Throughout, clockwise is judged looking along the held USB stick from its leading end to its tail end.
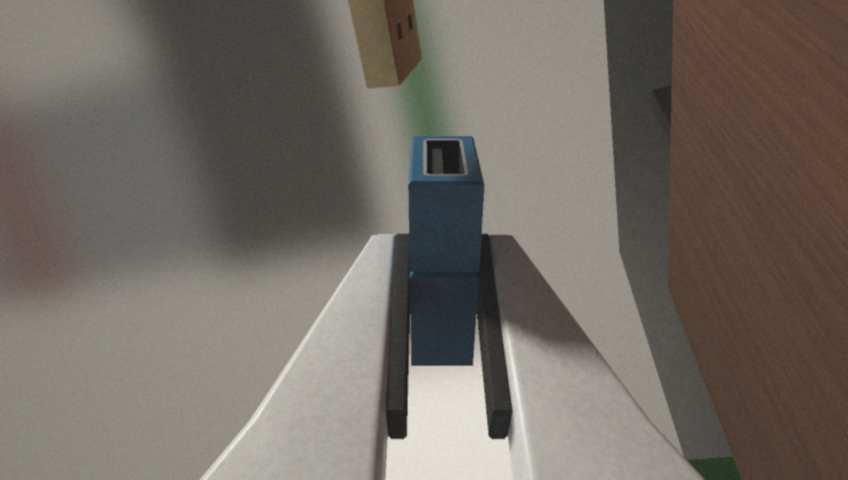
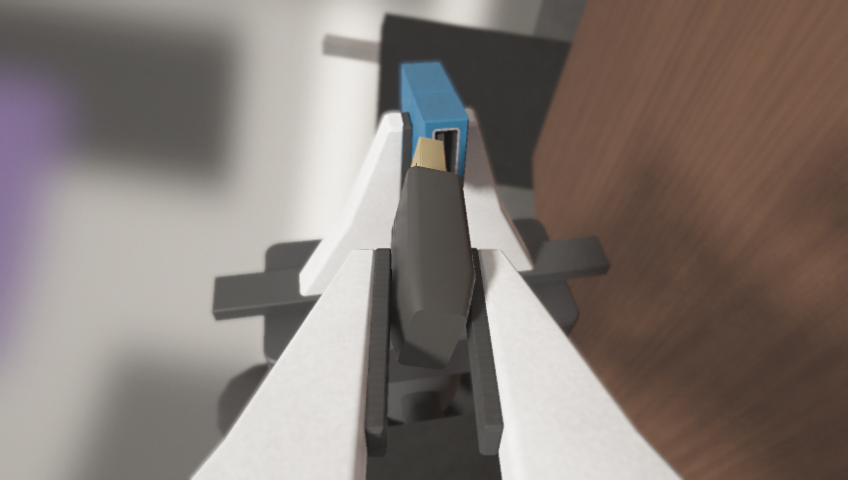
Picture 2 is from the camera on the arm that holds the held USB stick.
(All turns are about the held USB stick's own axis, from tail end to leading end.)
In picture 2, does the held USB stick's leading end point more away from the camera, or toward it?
away

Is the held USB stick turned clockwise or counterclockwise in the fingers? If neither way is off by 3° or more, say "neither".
counterclockwise

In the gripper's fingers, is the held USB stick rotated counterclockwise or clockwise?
counterclockwise
